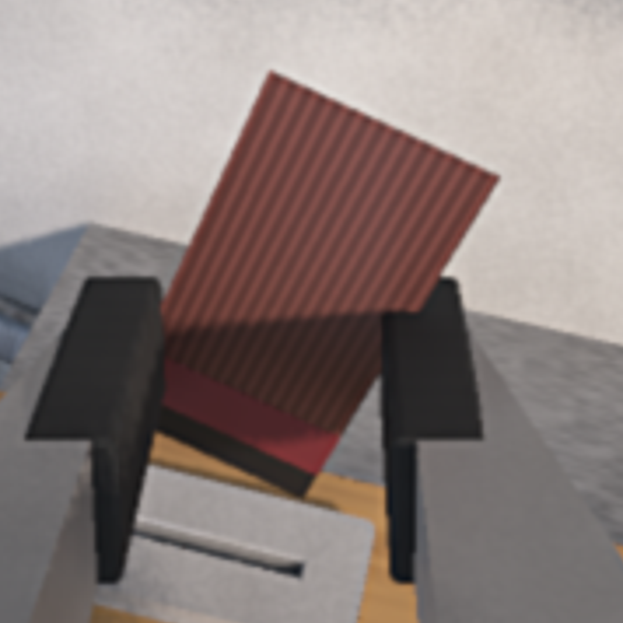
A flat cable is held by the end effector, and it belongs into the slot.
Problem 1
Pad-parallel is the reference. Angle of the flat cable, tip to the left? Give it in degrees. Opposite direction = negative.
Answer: 21
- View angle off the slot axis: 35 degrees
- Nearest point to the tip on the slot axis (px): [207, 453]

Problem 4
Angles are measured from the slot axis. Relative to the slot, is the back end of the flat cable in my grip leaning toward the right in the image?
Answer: Yes

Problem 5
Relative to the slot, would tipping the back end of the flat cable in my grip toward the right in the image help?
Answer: No
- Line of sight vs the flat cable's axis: 39 degrees
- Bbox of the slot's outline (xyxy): [94, 508, 303, 576]
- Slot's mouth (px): [198, 541]
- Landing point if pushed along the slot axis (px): [199, 542]

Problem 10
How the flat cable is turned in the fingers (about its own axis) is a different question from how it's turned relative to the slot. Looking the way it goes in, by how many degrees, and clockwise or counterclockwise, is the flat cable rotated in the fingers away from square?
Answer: It's rotated 13° clockwise away from square.
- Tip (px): [208, 454]

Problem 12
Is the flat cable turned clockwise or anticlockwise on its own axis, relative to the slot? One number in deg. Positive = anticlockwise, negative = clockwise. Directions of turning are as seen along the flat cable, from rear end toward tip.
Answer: -1
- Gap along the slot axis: 13.6 mm

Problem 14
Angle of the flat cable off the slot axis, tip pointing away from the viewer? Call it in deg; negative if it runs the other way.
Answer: 2

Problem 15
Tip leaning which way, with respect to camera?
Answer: Away from the camera.
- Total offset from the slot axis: 0.1 mm
